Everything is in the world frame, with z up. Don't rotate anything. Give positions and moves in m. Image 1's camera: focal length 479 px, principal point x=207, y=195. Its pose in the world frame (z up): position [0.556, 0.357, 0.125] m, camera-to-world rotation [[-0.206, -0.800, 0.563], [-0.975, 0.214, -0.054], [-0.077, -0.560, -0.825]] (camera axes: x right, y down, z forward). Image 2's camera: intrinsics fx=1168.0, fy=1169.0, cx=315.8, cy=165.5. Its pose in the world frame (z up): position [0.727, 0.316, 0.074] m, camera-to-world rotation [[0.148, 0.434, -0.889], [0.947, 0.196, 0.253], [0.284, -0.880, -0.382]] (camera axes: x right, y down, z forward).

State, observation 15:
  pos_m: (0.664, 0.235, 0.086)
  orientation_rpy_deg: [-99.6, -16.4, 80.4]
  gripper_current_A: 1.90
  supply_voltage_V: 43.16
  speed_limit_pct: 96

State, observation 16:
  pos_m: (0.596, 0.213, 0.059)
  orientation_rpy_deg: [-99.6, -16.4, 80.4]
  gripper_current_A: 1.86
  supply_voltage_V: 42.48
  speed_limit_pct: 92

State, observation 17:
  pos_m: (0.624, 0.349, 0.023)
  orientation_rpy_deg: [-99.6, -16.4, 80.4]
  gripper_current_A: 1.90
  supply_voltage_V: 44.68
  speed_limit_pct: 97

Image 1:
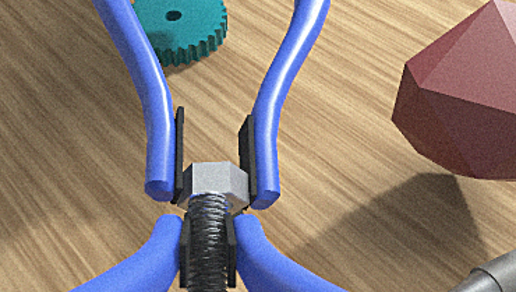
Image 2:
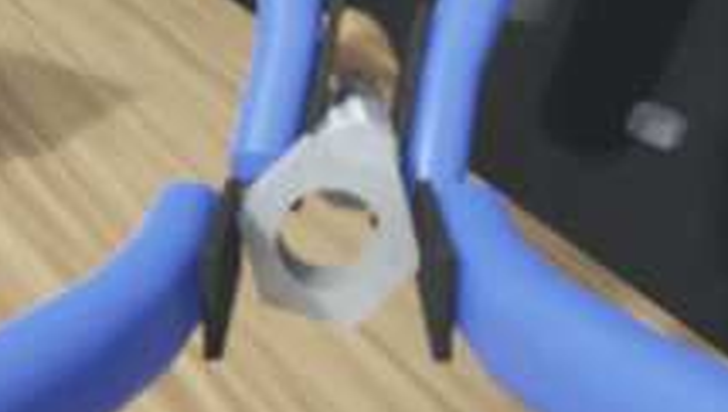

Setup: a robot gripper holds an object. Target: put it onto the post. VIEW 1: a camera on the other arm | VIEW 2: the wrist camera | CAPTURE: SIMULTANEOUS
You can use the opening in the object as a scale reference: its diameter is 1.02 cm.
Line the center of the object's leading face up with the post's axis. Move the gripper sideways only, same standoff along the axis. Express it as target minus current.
(-0.001, 0.001, 0.006)

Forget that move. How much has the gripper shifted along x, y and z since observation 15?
(-0.040, 0.114, -0.063)
